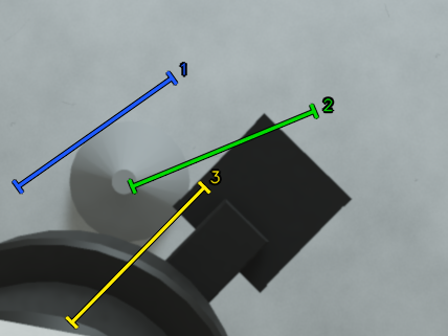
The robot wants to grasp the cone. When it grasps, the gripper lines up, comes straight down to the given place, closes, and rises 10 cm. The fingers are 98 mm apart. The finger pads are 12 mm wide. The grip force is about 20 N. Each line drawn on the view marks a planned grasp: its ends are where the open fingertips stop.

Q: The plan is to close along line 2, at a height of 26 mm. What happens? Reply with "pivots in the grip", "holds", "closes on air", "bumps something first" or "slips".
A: bumps something first
